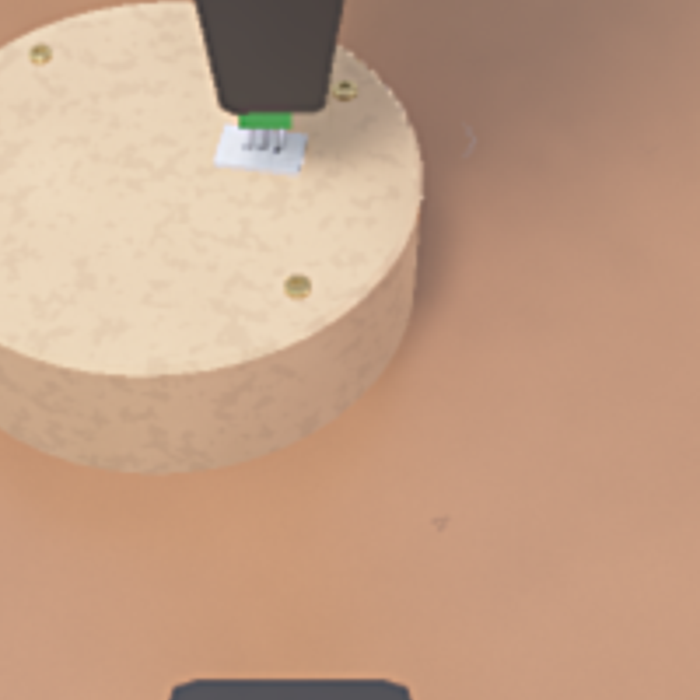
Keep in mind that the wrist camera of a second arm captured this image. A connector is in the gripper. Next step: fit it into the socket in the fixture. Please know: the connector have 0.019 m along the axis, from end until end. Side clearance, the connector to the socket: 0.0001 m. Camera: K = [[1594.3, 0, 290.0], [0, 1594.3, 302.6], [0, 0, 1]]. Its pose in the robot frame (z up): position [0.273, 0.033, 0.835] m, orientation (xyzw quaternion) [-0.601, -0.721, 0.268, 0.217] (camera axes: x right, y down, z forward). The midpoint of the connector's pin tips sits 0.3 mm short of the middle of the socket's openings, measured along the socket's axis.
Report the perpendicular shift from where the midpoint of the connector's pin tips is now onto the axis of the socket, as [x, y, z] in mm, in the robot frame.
[0.0, -0.8, 0.0]
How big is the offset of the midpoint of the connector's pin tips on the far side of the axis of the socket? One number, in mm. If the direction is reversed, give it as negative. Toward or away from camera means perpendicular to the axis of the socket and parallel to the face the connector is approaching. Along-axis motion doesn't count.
-0.2
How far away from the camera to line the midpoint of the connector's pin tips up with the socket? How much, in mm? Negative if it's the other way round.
0.2
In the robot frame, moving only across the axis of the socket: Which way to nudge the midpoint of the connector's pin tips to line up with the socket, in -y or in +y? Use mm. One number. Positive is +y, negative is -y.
-0.8
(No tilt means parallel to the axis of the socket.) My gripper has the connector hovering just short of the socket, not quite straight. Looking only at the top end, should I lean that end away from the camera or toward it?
Away from the camera.
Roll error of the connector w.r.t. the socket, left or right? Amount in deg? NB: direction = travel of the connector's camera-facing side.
Unclear from this view: probably between 7.0 deg left and 25.0 deg right. I'd look again from closer, or from another side.
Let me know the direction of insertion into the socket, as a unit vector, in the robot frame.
[0.00, 0.00, -1.00]
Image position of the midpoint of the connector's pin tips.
(266, 147)
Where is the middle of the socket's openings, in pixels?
(261, 148)
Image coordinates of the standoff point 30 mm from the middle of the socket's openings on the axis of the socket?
(256, 3)
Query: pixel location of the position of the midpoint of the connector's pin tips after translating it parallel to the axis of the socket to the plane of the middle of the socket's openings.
(266, 148)
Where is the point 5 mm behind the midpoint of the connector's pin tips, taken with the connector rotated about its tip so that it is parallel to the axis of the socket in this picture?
(265, 125)
